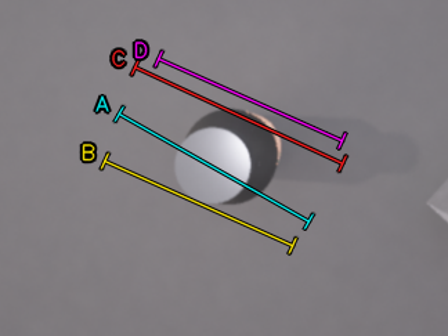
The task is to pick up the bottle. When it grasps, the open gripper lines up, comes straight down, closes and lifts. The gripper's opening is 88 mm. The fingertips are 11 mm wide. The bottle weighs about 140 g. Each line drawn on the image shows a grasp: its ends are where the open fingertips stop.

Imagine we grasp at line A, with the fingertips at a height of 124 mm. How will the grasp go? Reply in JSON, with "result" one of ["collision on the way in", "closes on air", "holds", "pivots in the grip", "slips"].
{"result": "holds"}
